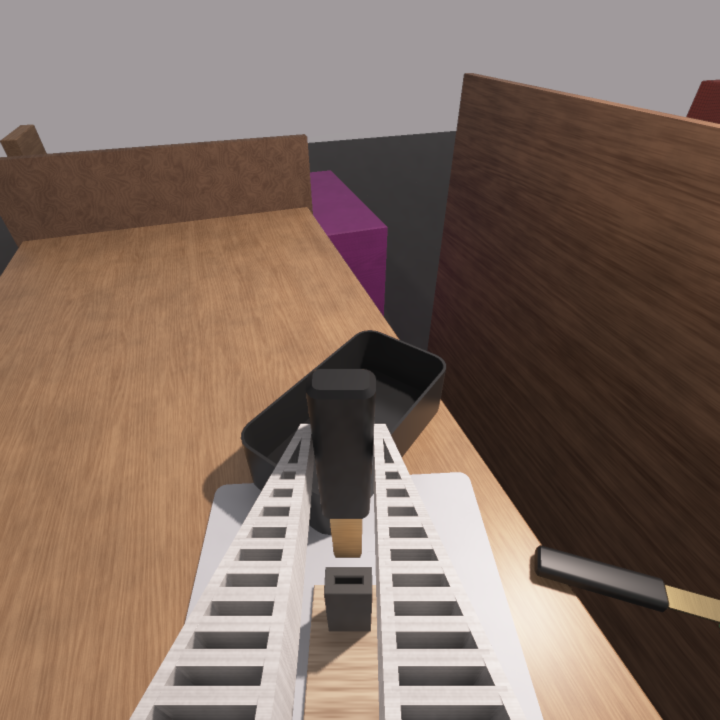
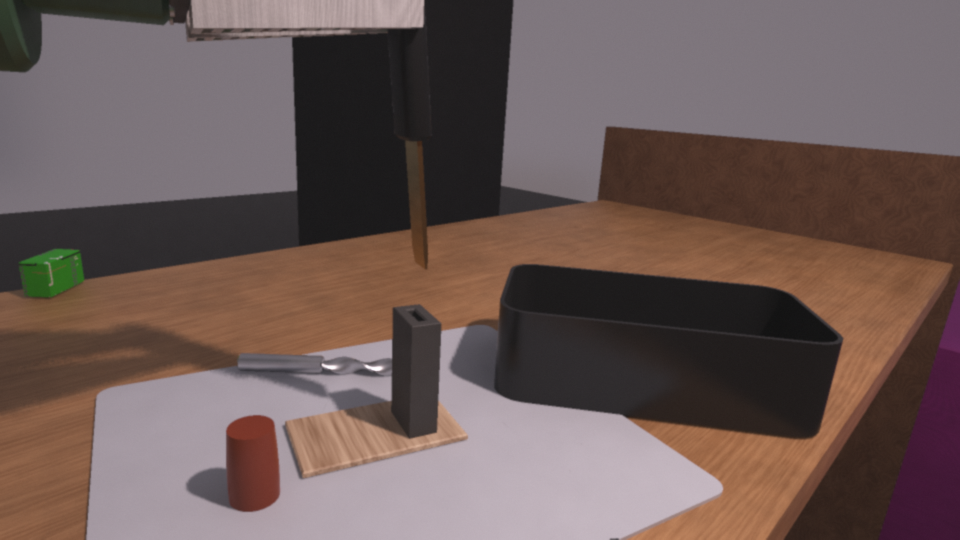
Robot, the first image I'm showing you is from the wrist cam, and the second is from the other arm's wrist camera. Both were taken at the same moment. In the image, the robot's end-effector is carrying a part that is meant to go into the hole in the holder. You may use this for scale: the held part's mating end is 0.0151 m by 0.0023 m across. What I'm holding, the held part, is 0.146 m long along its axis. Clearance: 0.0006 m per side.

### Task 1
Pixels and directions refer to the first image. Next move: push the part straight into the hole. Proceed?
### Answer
Not yet. Swing the part's upper end 5° away from the viewer, pivoting on its tip. Shift the part 1.6 mm toward the viewer. Then guide it straight in.
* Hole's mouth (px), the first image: (348, 580)
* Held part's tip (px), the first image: (347, 557)
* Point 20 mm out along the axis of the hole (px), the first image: (347, 564)
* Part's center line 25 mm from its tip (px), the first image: (347, 539)
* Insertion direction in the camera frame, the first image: [0.00, 0.77, 0.64]
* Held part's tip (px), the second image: (421, 265)
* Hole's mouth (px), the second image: (416, 314)
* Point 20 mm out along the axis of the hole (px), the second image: (417, 276)
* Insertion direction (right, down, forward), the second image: [-0.06, 0.96, 0.29]
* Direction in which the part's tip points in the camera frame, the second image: [0.03, 0.94, 0.33]
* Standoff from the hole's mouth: 25.5 mm
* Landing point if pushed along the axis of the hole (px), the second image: (419, 314)
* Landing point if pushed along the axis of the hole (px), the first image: (348, 577)
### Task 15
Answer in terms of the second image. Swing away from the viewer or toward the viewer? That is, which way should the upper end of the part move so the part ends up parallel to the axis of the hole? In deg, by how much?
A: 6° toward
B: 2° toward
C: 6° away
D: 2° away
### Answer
D
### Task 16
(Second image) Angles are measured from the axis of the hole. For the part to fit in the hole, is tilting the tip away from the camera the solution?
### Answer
No
